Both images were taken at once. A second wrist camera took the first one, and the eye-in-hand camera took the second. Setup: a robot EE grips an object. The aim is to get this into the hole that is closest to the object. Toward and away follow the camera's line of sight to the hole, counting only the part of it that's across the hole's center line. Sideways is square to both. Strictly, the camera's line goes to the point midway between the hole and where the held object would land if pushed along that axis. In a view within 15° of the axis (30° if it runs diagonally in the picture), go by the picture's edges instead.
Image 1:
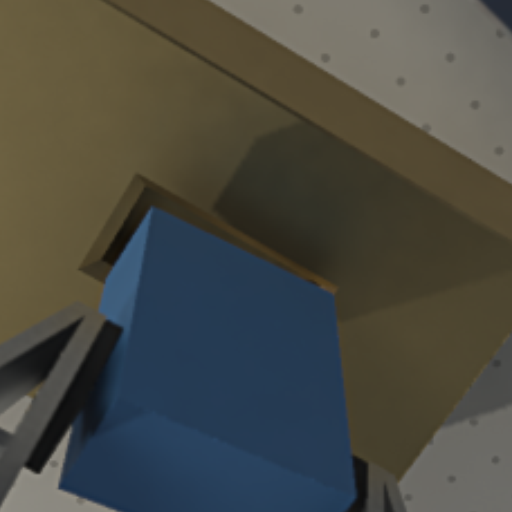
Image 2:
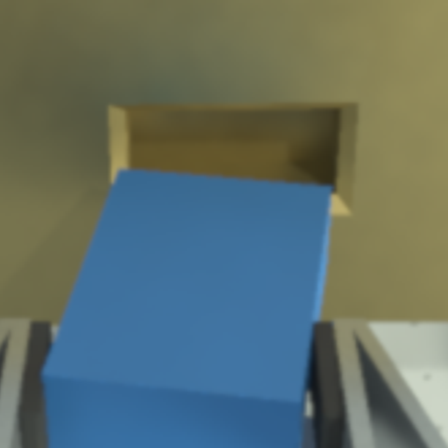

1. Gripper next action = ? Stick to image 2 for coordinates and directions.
Tilt the object's rear end 9° right, pivoting on its tip. Shift the object 1.6 mm right and 3.9 mm to the near side. Then push it straight in.
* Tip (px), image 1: [222, 286]
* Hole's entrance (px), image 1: [208, 278]
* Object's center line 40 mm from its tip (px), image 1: [211, 483]
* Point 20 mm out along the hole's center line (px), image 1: [179, 348]
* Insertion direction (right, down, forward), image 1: [-0.01, -0.33, 0.94]
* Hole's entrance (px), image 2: [233, 161]
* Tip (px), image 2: [223, 217]
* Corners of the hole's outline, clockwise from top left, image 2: [124, 118], [342, 115], [337, 202], [127, 204]
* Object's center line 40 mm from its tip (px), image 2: [172, 422]
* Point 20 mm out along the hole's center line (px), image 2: [237, 246]
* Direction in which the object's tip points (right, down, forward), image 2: [0.16, -0.58, 0.80]
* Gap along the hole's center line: 7.7 mm
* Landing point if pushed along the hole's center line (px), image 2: [222, 186]
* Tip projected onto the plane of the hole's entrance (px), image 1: [231, 262]
